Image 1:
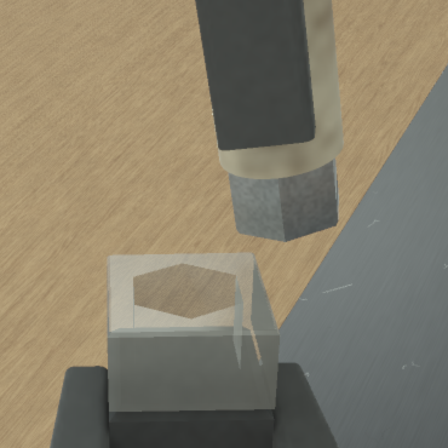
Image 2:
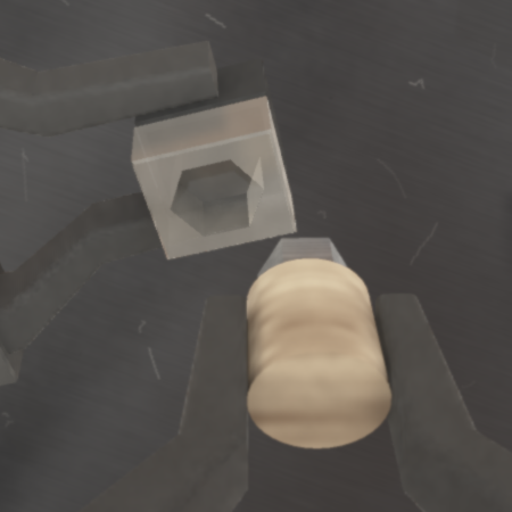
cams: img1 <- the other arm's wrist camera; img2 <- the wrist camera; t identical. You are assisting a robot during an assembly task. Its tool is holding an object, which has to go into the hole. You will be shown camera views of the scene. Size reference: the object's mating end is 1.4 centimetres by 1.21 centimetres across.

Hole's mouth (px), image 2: (216, 199)
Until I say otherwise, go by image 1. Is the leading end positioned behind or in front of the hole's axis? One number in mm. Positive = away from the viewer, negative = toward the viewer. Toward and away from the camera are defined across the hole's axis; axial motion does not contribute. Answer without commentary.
11.9
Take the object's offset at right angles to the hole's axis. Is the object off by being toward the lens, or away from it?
Away from the lens, 11.9 mm.
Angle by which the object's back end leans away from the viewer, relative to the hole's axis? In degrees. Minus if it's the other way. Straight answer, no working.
-2
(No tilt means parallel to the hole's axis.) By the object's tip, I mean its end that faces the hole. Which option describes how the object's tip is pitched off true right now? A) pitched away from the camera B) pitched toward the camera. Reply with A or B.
A
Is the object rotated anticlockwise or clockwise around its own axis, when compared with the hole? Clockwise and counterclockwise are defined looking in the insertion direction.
Clockwise
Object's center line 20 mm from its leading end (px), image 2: (312, 348)
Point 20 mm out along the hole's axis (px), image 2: (220, 287)
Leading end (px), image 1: (288, 218)
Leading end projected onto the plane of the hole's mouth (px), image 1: (286, 250)
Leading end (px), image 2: (304, 271)
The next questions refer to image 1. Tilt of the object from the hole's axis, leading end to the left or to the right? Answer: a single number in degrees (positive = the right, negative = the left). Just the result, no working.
10
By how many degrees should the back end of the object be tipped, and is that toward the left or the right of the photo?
10°, toward the right.
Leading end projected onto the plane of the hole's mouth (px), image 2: (301, 253)
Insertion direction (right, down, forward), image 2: [-0.03, -0.62, 0.78]
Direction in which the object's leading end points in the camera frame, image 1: [0.19, 0.87, 0.45]
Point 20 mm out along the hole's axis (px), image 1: (189, 123)
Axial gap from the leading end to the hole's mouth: 4.5 mm
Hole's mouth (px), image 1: (186, 289)
